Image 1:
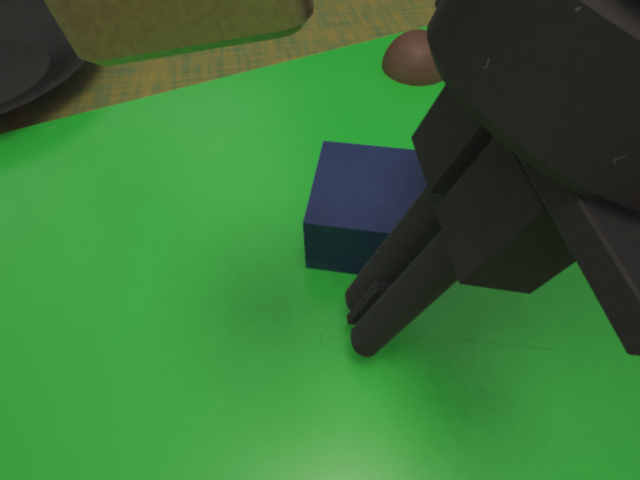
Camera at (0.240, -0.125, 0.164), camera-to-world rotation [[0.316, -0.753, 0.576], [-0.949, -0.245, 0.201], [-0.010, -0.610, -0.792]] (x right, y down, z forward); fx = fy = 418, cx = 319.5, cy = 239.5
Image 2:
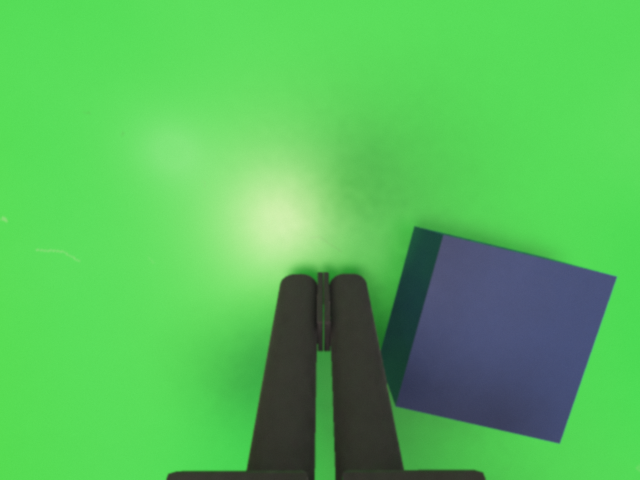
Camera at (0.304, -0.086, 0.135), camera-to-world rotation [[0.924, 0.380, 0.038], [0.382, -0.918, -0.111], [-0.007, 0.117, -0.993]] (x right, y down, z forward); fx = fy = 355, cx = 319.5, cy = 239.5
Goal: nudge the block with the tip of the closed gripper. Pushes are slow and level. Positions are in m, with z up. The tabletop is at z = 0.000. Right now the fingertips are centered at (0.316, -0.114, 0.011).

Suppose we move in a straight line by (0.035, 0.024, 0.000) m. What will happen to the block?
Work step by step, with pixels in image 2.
The push goes from (323, 284) to (440, 260).
In image 2, it goes mostly right.
The center of mass is at (479, 323). Projected to the push's height, it's at (472, 318).
The push's line passes above the center of mass.
Pushing right, above the center of mass, turns it clockwise.
Answer: It slides, and turns clockwise by about 25° (seen from above).

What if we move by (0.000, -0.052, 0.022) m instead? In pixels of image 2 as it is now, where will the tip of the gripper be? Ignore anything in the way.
(259, 452)

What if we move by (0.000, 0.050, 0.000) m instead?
(379, 152)
